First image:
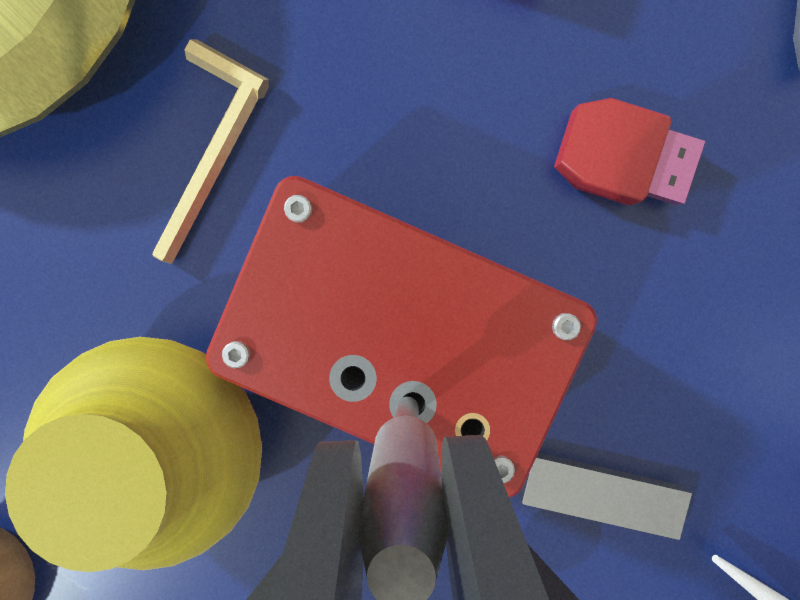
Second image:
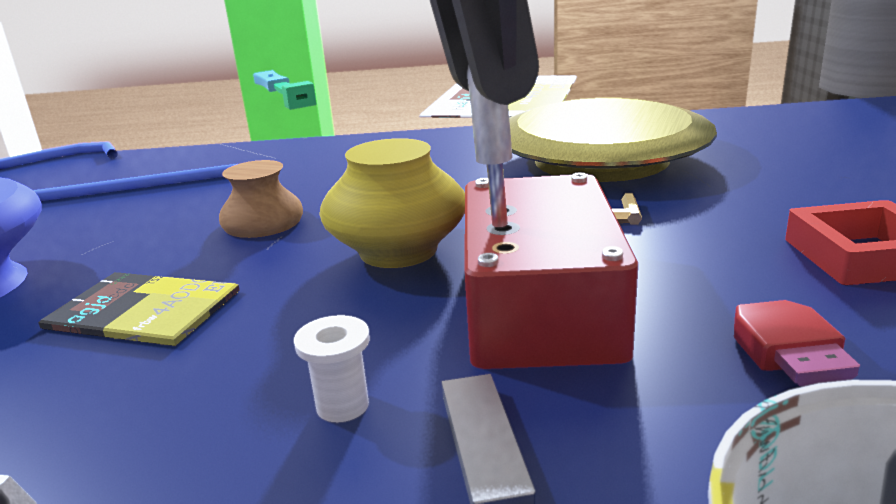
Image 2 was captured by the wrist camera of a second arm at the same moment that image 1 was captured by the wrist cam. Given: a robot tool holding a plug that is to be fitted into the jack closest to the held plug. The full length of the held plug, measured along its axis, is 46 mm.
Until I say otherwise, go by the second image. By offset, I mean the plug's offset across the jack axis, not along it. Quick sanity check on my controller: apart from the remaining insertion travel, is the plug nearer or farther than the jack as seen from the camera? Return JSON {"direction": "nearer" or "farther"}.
{"direction": "farther"}

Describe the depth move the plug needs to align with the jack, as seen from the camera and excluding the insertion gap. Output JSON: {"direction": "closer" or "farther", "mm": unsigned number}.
{"direction": "closer", "mm": 0.8}

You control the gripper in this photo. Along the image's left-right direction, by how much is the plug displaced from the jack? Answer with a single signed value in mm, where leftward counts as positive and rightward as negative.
+0.8 mm

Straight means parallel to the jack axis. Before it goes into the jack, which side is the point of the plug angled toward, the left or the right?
It's angled toward the right.

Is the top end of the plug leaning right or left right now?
Left

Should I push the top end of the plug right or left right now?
Right
